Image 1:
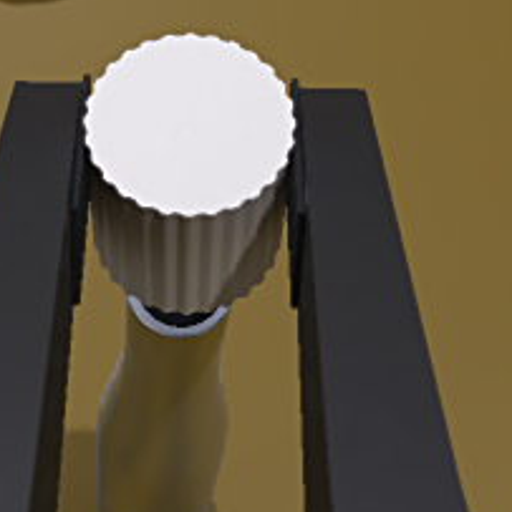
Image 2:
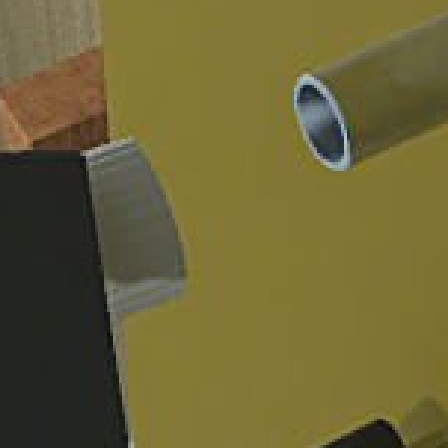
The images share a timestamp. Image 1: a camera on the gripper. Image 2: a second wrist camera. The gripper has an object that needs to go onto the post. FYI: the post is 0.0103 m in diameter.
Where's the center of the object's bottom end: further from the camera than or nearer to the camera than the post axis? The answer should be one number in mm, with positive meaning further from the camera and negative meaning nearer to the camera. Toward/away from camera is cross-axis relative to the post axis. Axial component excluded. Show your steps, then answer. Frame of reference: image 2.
Image 2: leading end at (153, 217), post at (320, 124)
Image 1: leading end at (187, 227), post at (180, 285)
Let g be the gap along the axis, d the offset away from image 2's camera, and s the offset downward in image 2
s ≈ 1.6 mm
In image 2 it looks 17.8 mm out along the axis: 0.91 g + 0.41 d = 17.8
In image 1 it looks -0.1 mm across the axis (right is positive): -0.94 d - 0.34 s = -0.1
Solving: g = 19.8 mm, d = -0.5 mm
So: -0.5
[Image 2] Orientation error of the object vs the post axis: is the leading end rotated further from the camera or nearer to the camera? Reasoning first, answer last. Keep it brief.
Leading end at (153, 217)
10 mm back along its center line: (56, 252)
If it were straight, that would be at (61, 259)
The difference has a component of 1.9 px further from the camera
At about 2.34 px/mm, that's 1.9 / 2.34 = 0.8 mm
Its back end leans asin(0.8 / 10) = 5° that way, so its leading end points nearer to the camera
So: nearer
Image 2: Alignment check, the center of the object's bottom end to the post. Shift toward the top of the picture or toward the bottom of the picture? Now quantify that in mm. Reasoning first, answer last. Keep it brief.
Leading end at (153, 217), post at (320, 124)
Gap along the axis ≈ 19.7 mm
Pushed straight on, it lands at (329, 138)
Its miss has a component of 16.1 px toward the bottom of the picture
Scale that way ≈ 10.07 px/mm
Offset = 16.1 / 10.07 = 1.6 mm
So: 1.6 mm up
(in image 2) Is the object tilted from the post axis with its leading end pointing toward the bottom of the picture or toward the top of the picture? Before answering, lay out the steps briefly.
Leading end at (153, 217)
10 mm back along its center line: (56, 252)
If it were straight, that would be at (61, 259)
The difference has a component of 8.2 px toward the top of the picture
At about 10.47 px/mm, that's 8.2 / 10.47 = 0.8 mm
Its back end leans asin(0.8 / 10) = 5° that way, so its leading end points toward the bottom of the picture
So: down
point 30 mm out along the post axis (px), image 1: (196, 162)
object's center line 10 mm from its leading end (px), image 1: (188, 170)
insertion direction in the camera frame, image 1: [-0.06, 0.42, 0.90]
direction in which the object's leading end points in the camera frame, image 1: [-0.02, 0.52, 0.85]
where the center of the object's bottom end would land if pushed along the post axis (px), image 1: (177, 301)
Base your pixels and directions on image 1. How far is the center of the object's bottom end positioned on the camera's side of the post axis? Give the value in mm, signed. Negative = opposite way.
1.7
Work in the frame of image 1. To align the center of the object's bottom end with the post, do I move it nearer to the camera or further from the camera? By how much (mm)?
1.7 mm further
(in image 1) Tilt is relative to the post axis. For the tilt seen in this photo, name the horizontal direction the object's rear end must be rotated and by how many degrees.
Right, 3°
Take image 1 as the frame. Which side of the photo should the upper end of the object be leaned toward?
The right.
